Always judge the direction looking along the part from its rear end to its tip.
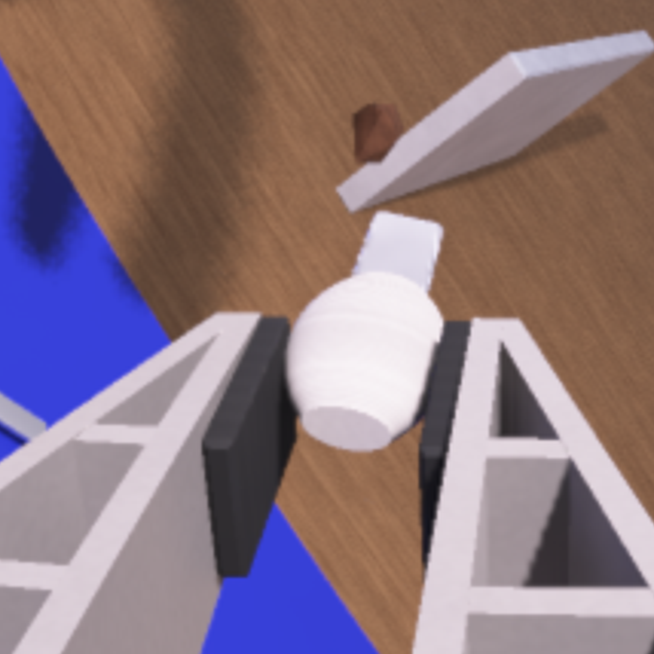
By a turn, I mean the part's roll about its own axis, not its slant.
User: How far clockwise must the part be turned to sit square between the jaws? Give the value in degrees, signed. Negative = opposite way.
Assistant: -12
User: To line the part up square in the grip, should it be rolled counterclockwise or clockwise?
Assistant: counterclockwise
